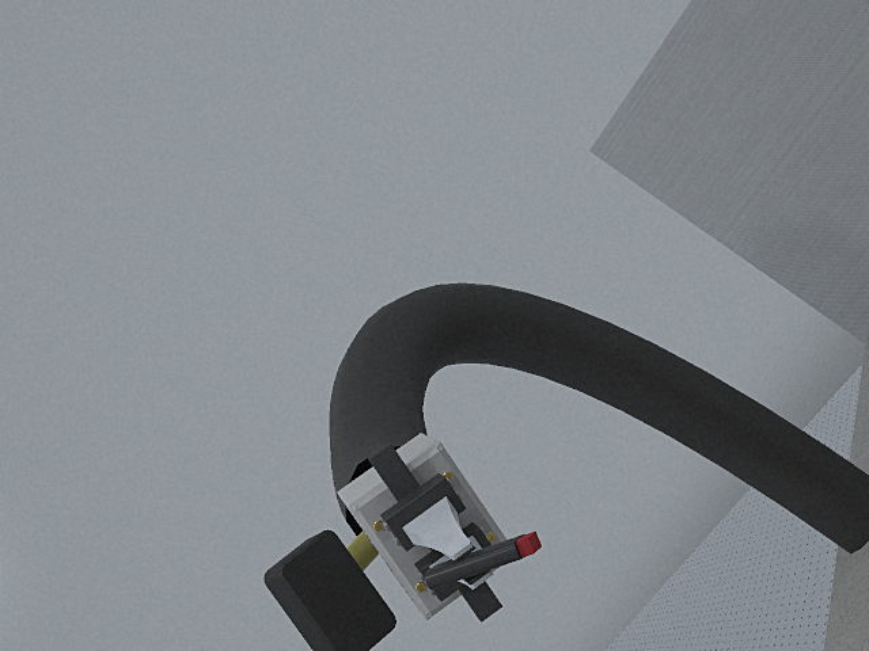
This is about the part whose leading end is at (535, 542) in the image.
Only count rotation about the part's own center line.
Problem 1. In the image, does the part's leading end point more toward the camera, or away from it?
toward
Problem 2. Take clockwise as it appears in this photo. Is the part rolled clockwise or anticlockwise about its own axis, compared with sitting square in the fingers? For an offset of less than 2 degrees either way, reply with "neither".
clockwise
